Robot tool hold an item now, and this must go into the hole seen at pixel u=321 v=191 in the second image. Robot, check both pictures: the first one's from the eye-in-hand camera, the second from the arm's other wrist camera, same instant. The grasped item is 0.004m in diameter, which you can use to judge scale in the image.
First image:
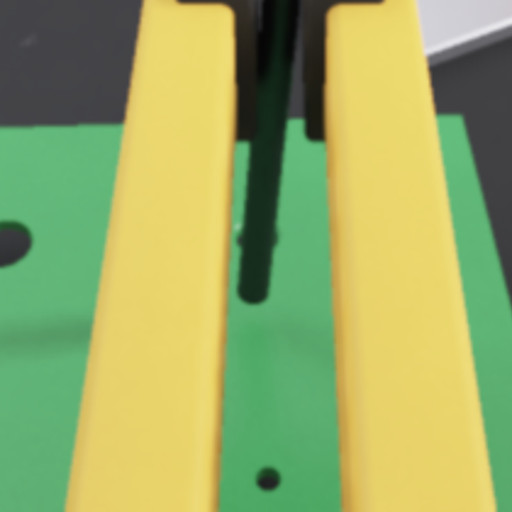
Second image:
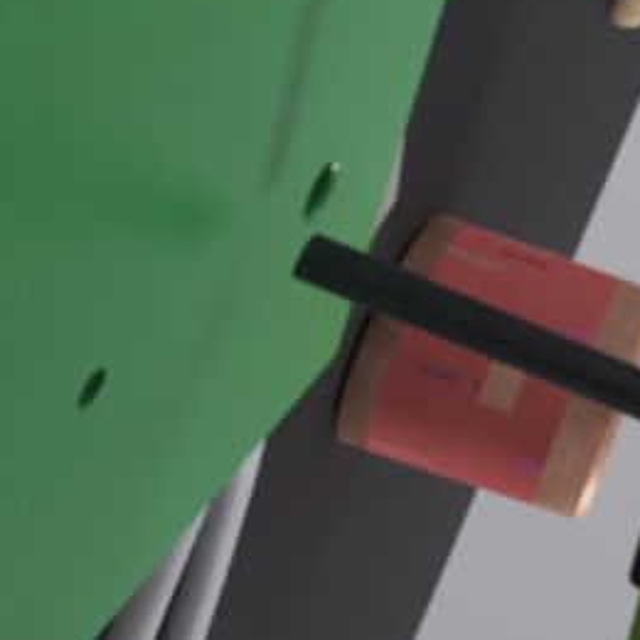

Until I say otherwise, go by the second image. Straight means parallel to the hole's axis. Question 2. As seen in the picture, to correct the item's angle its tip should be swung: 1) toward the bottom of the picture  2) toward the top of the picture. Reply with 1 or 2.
1

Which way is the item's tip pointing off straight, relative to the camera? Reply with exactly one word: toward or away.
toward

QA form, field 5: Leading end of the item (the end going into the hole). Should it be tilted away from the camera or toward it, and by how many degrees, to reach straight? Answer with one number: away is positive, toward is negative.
2°

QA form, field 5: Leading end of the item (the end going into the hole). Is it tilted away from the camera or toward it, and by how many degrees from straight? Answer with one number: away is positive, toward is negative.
-2°

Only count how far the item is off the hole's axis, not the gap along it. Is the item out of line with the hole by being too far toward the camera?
Yes

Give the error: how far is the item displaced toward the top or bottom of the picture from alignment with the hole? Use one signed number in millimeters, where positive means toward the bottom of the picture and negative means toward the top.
+6 mm
